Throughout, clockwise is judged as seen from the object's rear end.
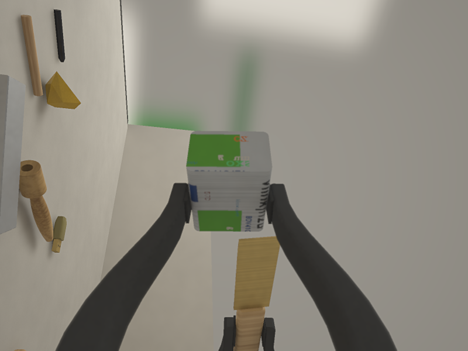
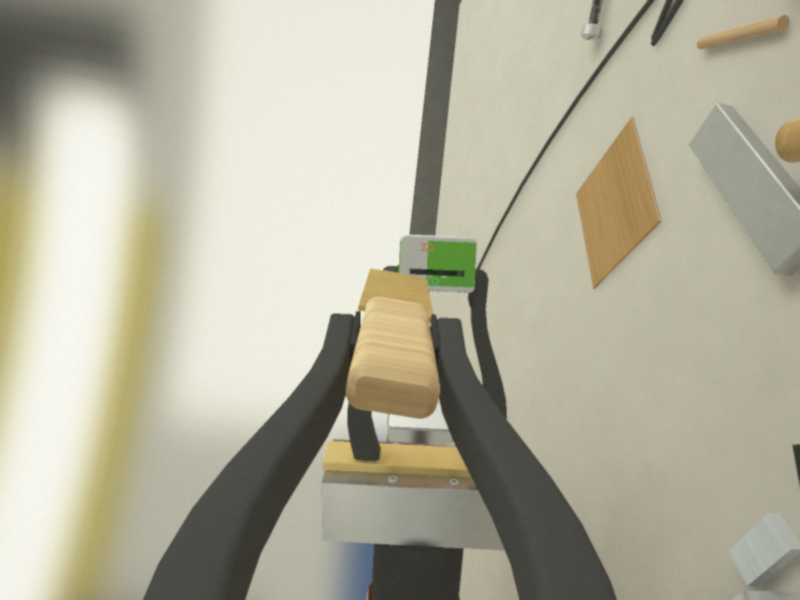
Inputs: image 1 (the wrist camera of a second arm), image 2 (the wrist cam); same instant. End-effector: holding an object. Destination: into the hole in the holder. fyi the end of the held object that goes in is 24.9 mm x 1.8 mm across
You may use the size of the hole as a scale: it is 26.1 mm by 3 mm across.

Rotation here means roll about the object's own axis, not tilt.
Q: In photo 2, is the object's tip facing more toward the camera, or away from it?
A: Away

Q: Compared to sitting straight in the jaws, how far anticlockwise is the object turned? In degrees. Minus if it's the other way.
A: -8

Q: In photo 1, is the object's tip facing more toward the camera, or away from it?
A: Toward
